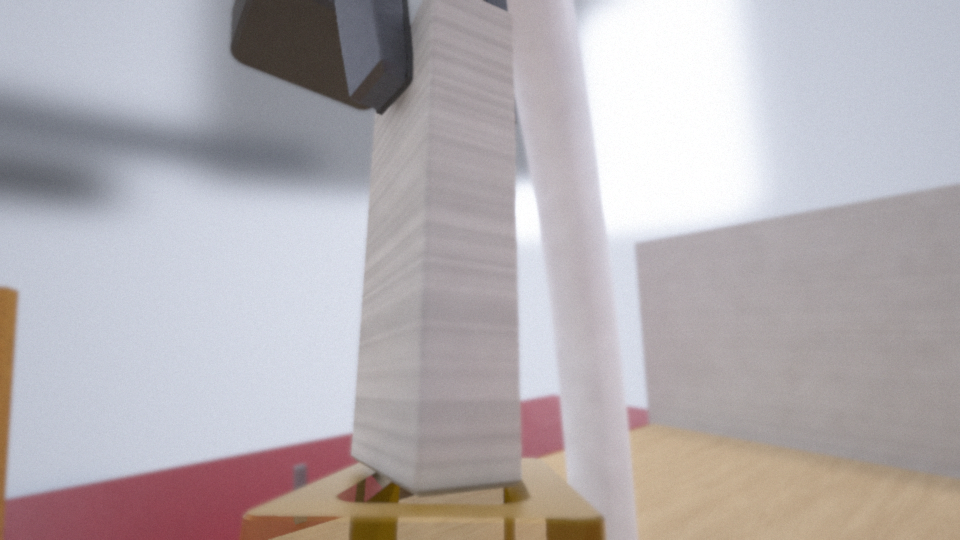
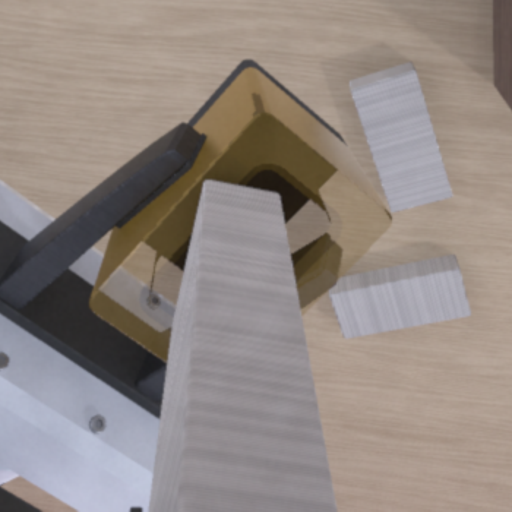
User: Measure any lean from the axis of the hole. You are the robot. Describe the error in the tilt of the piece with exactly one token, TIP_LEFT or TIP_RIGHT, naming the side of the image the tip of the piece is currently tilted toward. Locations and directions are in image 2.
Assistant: TIP_RIGHT
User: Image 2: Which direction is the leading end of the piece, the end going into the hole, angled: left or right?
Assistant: right
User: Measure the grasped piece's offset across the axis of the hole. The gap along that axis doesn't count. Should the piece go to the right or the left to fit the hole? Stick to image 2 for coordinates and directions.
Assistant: It should go to the right.
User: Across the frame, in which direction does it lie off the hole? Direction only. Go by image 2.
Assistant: left
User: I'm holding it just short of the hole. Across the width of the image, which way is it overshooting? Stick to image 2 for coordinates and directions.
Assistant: To the left.
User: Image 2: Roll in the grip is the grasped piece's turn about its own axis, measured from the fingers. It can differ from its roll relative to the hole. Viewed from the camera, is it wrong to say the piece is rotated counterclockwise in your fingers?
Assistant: Yes
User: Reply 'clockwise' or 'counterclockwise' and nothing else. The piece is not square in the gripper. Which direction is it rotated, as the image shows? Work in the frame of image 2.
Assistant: clockwise
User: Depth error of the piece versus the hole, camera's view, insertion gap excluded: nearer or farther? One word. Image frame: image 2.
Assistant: nearer
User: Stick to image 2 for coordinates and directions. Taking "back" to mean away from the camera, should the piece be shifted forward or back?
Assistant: back
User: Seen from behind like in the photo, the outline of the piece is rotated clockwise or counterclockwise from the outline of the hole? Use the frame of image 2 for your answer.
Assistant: counterclockwise
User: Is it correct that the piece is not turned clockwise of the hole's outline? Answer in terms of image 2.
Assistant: Yes
